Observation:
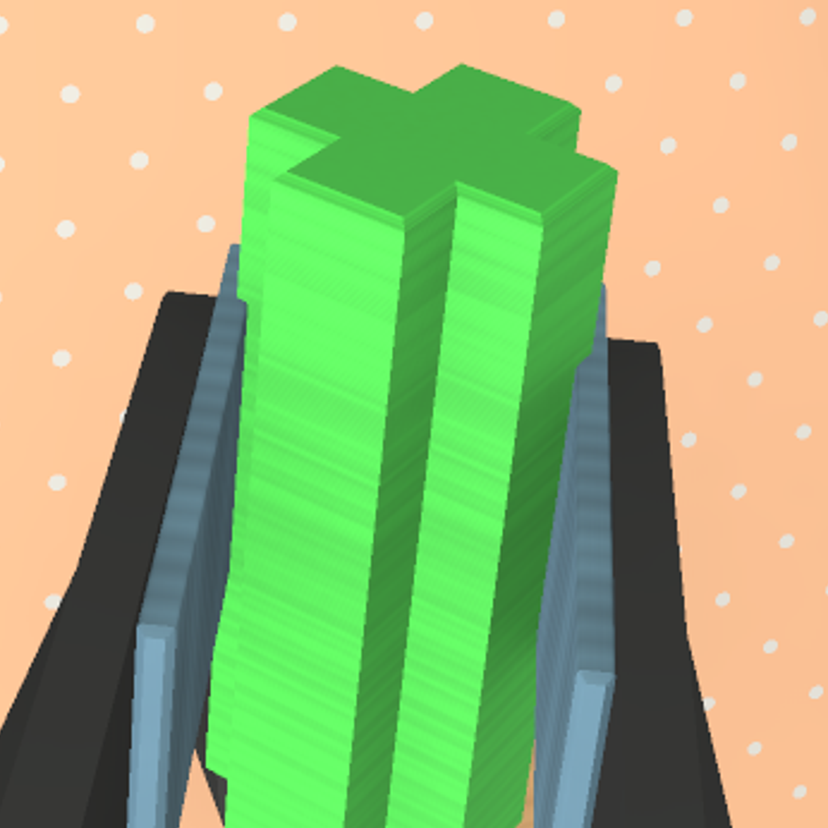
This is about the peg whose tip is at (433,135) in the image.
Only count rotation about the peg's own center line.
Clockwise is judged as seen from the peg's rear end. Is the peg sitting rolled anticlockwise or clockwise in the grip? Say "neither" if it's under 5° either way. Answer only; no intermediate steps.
anticlockwise

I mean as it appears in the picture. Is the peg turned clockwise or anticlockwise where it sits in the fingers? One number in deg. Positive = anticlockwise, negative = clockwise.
-29
